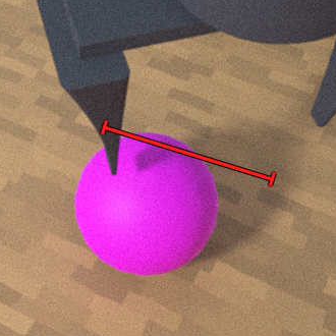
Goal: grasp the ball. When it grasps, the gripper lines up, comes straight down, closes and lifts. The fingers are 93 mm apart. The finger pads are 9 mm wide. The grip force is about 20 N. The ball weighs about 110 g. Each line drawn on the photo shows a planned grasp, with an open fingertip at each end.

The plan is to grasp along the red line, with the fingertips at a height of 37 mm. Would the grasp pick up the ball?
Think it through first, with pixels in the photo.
Open fingertips: (104, 127) and (272, 179)
Way in: clear.
The fingers overlap it by 15 mm from their tips.
They only catch its edge, so the first finger pushes it aside.
Answer: No
